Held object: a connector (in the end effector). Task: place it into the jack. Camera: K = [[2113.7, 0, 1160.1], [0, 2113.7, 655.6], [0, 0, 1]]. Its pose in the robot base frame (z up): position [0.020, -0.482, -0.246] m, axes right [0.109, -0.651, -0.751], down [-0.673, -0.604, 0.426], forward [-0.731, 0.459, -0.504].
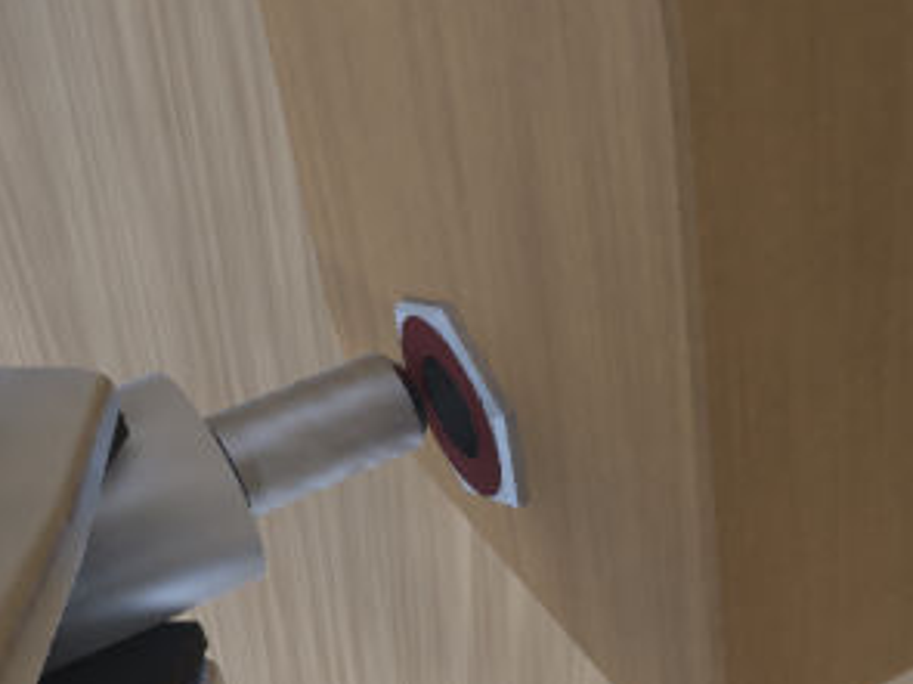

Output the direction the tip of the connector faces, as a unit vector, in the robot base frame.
[0.00, 0.02, -1.00]

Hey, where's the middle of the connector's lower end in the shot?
(409, 395)

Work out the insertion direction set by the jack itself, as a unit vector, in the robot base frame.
[0.00, 0.00, -1.00]

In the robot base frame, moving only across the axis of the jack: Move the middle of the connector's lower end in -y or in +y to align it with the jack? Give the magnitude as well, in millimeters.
2.6 mm -y

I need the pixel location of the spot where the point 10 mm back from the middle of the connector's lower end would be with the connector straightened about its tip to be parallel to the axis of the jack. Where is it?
(225, 466)

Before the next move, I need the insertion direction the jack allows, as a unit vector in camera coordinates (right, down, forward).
[0.75, -0.43, 0.50]

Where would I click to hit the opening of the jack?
(450, 407)

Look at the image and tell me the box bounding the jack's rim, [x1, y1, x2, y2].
[422, 355, 479, 458]

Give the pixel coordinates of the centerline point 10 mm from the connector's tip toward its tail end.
(227, 469)

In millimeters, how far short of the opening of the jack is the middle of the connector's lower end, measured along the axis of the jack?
1.1 mm

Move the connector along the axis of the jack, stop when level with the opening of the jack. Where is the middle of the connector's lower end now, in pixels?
(427, 387)

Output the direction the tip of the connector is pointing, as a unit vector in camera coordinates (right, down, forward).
[0.74, -0.44, 0.51]

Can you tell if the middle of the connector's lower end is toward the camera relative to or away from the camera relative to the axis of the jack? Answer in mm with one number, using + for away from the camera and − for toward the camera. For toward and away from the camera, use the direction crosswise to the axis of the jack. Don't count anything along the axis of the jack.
+2.3

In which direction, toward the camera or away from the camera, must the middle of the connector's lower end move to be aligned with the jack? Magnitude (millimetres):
2.3 mm toward

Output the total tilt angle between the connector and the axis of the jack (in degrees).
1

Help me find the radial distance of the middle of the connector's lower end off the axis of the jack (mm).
2.7
